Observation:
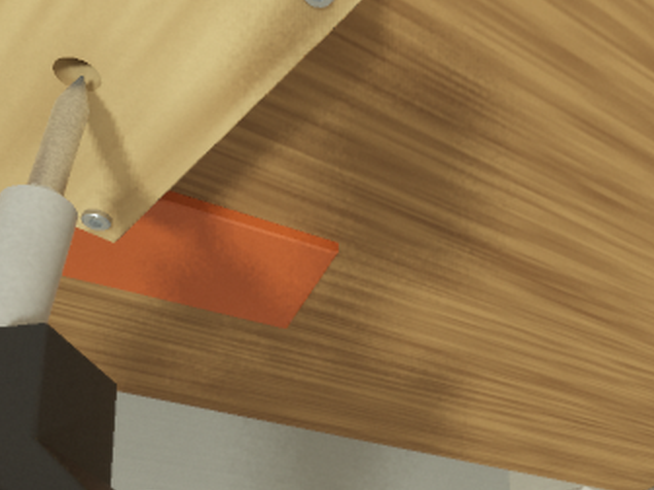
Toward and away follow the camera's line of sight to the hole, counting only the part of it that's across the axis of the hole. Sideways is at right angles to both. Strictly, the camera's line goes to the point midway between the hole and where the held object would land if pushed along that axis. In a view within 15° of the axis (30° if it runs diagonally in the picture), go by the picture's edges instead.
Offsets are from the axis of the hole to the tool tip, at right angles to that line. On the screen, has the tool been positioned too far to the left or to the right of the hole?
It has been positioned too far to the right.
